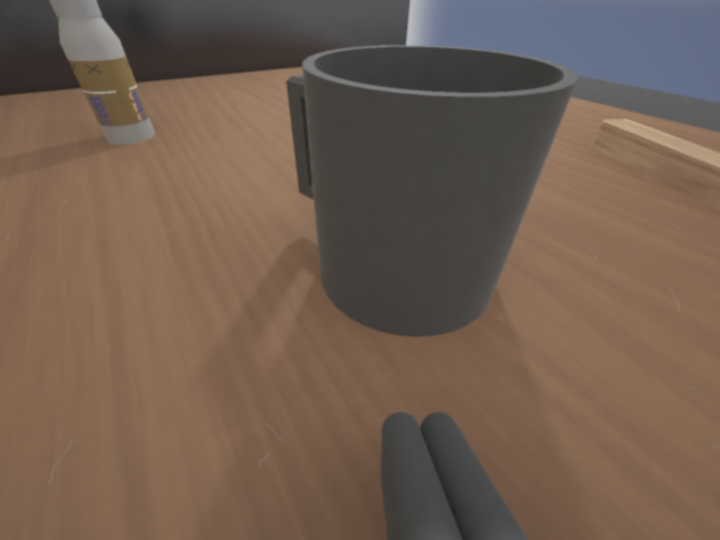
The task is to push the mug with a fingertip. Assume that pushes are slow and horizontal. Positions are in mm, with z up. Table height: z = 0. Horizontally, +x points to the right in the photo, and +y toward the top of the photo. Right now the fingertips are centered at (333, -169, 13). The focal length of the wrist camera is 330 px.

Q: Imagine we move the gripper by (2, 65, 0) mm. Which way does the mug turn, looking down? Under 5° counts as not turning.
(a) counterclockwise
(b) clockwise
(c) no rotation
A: c

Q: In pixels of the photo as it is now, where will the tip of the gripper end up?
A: (402, 286)

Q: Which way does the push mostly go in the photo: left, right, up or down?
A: up
